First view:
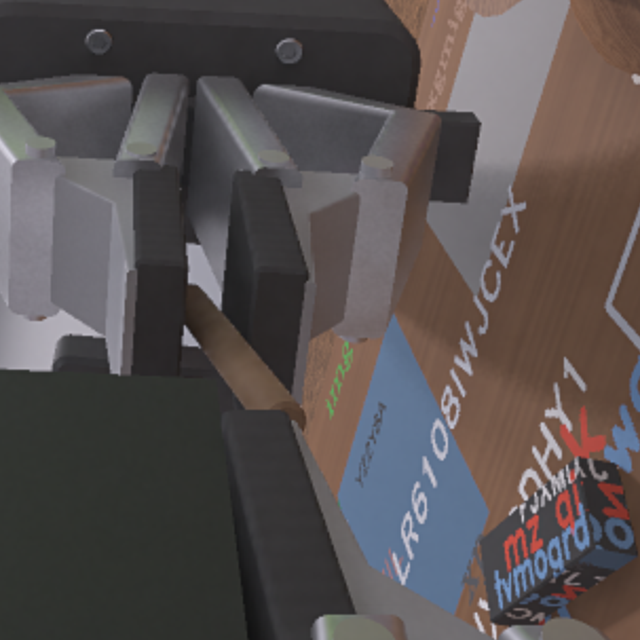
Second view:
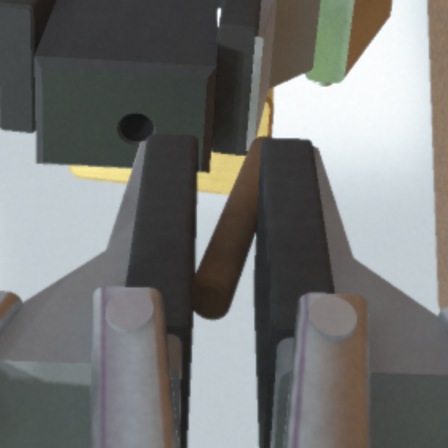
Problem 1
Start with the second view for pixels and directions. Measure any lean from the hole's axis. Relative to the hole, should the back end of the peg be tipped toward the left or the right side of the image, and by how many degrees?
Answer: Toward the right side, 14 degrees

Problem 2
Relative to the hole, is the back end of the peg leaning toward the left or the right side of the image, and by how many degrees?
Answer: Toward the left side, 14 degrees

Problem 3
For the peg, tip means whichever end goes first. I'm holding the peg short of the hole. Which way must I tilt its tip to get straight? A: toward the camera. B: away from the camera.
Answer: A

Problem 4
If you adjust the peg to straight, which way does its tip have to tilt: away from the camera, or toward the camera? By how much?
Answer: Toward the camera, 10 degrees

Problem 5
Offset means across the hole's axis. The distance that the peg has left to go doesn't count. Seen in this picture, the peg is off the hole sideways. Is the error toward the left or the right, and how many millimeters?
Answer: Toward the right, 20.6 mm
